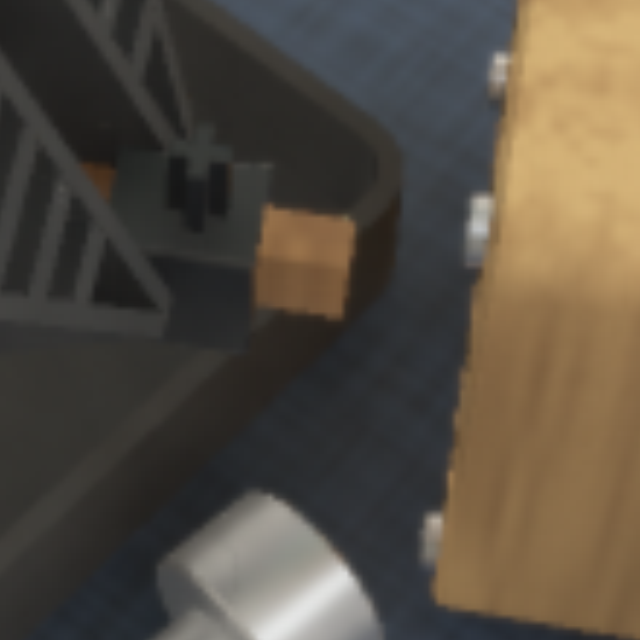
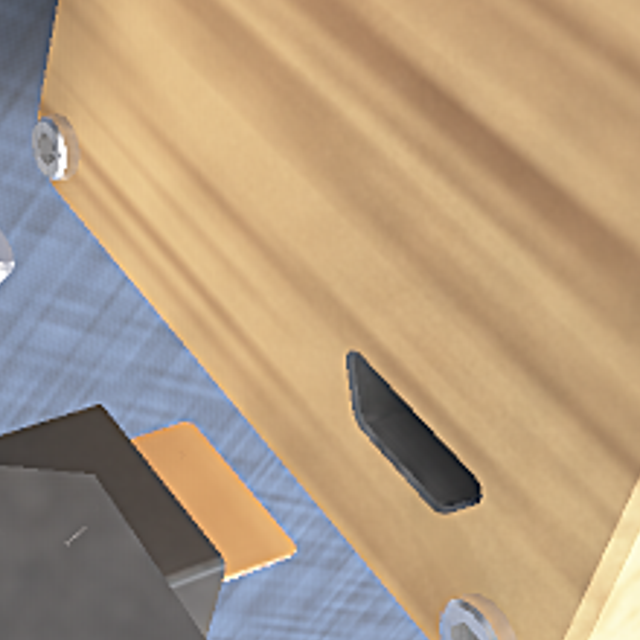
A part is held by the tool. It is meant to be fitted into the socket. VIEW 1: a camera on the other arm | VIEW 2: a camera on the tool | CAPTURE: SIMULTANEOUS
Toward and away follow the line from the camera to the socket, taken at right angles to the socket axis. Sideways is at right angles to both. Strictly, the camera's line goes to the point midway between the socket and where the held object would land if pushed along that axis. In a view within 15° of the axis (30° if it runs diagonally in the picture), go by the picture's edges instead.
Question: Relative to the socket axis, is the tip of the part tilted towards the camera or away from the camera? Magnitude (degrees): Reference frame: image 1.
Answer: Away, 2°
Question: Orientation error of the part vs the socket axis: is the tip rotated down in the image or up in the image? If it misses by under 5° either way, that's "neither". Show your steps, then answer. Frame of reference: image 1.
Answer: Tip at (347, 276)
10 mm back along its center line: (226, 257)
If it were straight, that would be at (227, 258)
The difference has a component of 0.5 px up in the image
At about 12.17 px/mm, that's 0.5 / 12.17 = 0.0 mm
Its tail end leans asin(0.0 / 10) = 0° that way
=> neither
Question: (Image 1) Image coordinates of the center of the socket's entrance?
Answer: (486, 234)
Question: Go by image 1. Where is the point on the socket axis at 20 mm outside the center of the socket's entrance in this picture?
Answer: (243, 198)
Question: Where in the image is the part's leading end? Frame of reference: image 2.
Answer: (237, 499)
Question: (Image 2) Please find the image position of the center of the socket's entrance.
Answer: (405, 440)
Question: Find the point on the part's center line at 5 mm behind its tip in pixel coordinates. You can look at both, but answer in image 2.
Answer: (175, 522)
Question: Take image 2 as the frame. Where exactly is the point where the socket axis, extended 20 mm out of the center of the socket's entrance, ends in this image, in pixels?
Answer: (150, 519)
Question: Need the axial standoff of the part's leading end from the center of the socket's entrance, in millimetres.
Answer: 10.6 mm
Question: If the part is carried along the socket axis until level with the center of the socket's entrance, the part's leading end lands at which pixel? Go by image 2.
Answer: (364, 460)
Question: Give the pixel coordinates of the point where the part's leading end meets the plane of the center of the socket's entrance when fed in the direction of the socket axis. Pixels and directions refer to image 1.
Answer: (477, 296)
